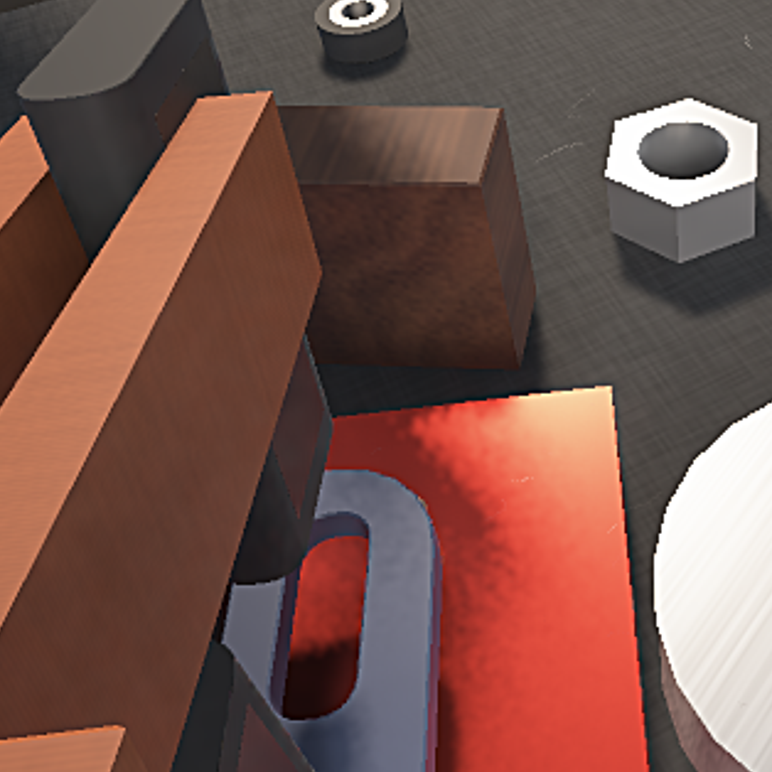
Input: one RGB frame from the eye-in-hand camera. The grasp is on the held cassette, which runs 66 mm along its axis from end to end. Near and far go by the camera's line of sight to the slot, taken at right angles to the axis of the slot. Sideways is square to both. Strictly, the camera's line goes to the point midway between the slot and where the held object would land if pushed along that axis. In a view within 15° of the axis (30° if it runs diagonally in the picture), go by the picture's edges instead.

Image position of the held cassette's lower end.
[281, 492]
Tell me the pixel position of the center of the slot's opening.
[321, 609]
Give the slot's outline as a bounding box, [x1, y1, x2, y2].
[268, 514, 367, 718]
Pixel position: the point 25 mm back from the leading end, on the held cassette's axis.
[229, 347]
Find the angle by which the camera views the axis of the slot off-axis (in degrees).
33
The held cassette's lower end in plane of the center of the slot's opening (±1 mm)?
no
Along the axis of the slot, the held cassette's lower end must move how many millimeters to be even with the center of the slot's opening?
28.6 mm
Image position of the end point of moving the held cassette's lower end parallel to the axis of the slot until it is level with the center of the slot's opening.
[335, 596]
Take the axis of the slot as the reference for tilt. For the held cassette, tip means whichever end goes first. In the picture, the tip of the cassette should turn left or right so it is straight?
right
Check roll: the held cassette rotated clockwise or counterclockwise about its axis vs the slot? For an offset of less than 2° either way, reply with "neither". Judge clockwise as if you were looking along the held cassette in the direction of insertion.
neither
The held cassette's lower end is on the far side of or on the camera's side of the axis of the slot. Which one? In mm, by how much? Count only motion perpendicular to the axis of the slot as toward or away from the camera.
0.6 mm to the far side
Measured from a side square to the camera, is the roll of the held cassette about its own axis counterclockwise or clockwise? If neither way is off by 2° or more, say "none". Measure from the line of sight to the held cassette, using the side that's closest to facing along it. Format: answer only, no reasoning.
clockwise
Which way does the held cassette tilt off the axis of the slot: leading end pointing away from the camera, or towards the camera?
towards
